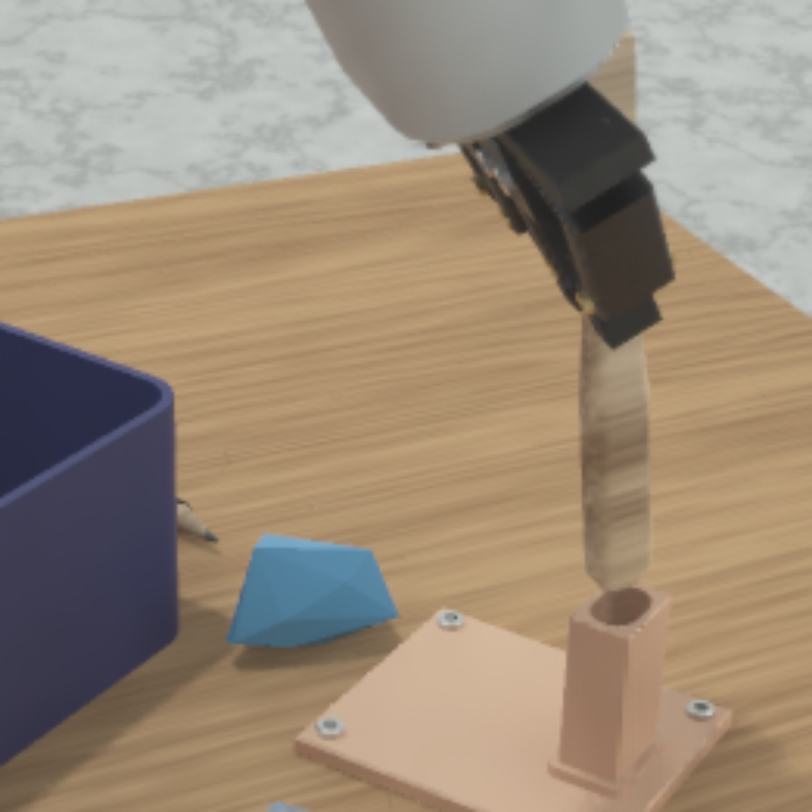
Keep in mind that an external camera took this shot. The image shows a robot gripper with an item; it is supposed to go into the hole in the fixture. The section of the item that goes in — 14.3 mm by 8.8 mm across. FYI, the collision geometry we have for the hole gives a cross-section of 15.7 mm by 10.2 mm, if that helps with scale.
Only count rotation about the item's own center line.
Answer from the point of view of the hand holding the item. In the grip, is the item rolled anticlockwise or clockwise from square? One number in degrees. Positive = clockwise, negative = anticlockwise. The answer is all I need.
-10
